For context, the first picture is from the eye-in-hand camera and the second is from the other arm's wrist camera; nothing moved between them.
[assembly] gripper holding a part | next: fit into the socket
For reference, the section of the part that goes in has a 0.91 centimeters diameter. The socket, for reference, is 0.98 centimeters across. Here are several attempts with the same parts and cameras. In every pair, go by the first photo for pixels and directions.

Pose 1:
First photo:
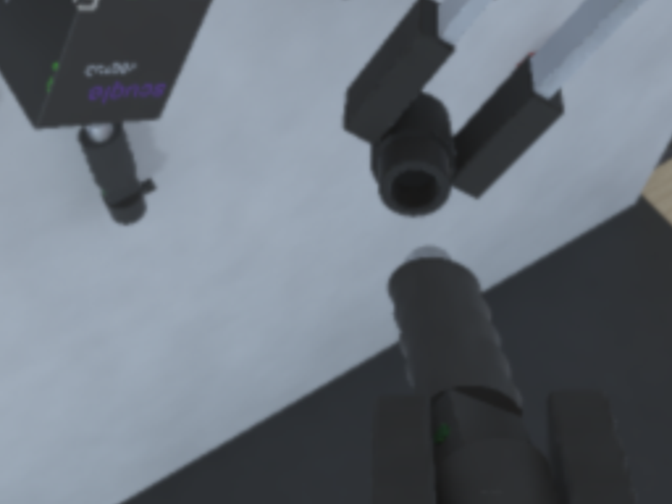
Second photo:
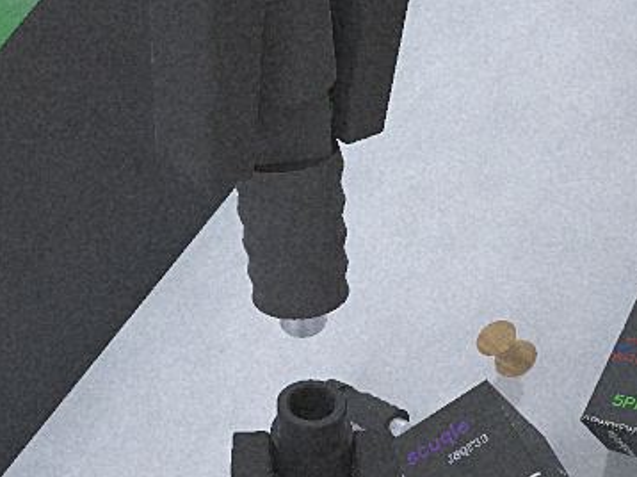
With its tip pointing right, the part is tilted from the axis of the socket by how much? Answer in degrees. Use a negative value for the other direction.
-8

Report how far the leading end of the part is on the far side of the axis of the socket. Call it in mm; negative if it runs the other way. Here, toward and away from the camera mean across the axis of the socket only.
+1.0

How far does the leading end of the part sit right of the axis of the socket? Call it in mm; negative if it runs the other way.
+1.3

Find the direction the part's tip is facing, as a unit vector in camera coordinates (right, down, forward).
[-0.08, -0.51, 0.86]

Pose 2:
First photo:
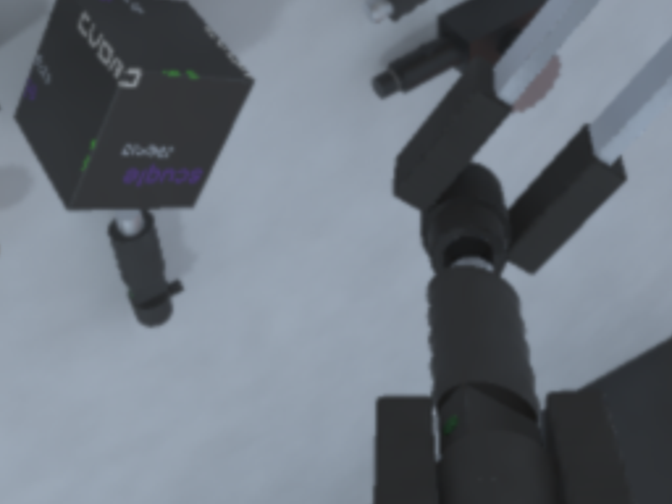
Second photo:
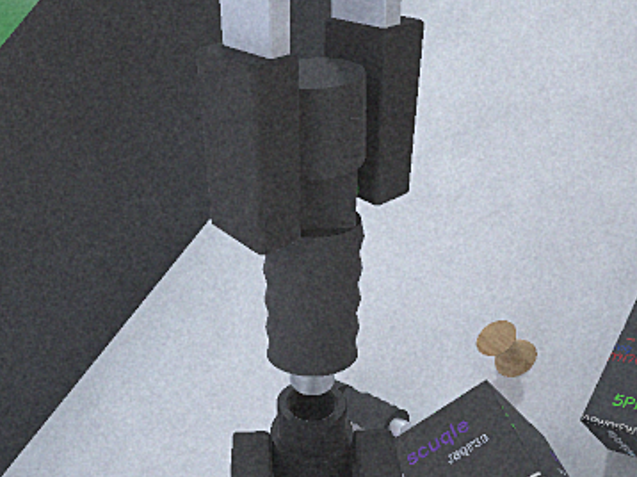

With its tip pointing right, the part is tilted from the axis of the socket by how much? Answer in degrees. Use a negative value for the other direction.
0

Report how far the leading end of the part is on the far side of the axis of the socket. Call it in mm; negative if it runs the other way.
0.0

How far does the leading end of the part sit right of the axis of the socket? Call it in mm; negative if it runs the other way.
0.0

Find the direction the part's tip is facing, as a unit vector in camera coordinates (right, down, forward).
[0.08, -0.44, 0.89]

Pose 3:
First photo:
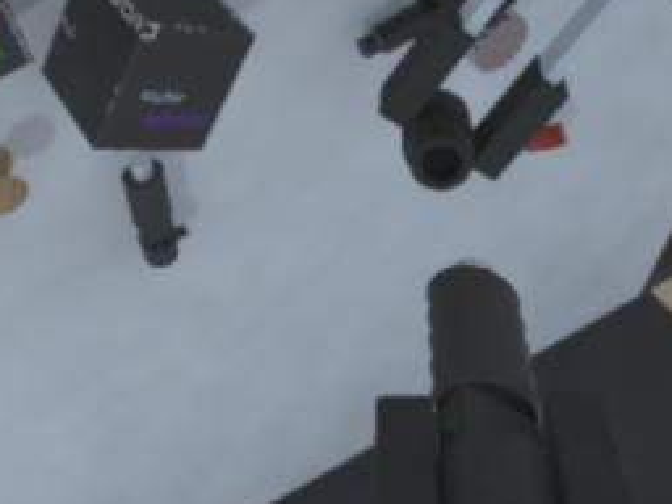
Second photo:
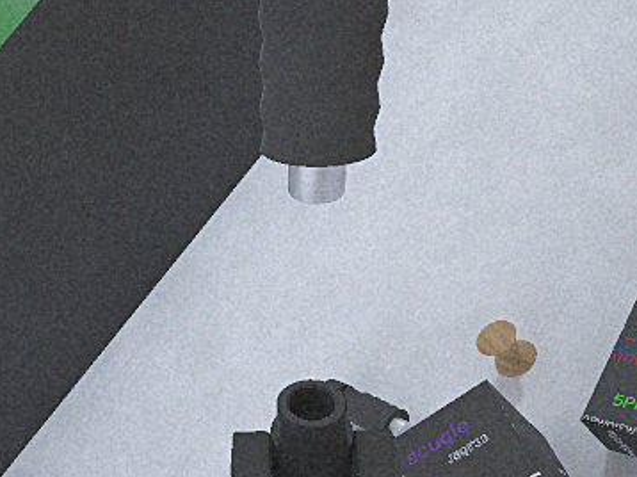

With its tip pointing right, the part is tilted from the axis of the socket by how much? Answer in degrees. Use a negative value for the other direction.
+1

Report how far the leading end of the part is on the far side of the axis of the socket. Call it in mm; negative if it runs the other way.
-3.4

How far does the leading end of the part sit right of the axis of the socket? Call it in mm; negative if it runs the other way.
+2.7

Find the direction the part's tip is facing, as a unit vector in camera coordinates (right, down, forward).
[0.08, -0.44, 0.89]

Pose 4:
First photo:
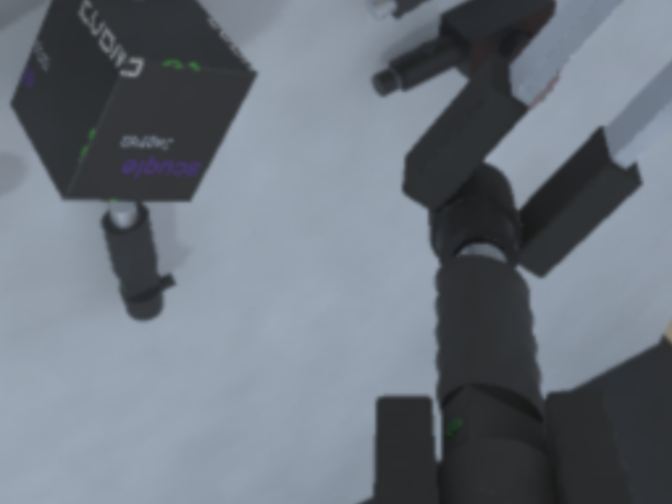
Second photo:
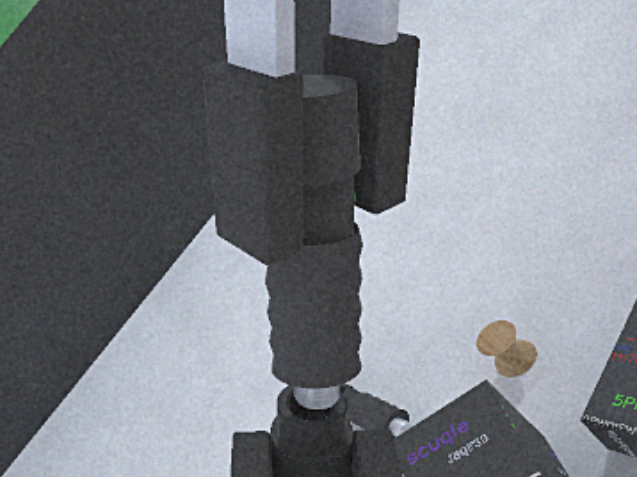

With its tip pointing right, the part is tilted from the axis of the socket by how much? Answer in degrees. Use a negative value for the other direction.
+2

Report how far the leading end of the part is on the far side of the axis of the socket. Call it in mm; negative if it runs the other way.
-1.7

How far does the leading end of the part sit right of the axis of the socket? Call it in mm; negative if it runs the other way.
+0.3

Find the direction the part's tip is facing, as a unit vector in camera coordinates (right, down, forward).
[0.11, -0.52, 0.85]

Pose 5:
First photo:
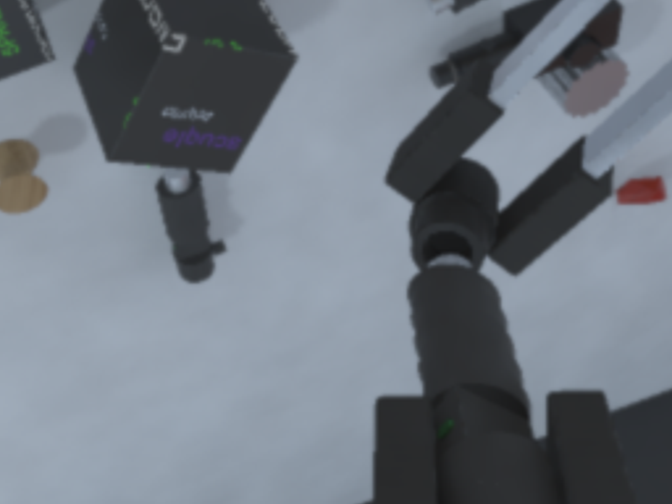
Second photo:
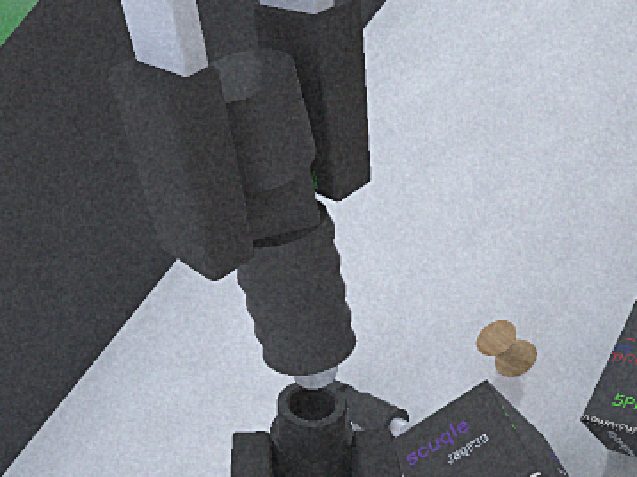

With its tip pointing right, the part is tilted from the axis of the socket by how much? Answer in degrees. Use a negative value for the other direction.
-13

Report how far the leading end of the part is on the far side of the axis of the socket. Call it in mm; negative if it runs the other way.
-2.8

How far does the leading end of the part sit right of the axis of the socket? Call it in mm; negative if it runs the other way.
+1.0

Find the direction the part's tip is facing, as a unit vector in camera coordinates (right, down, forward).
[0.00, -0.46, 0.89]
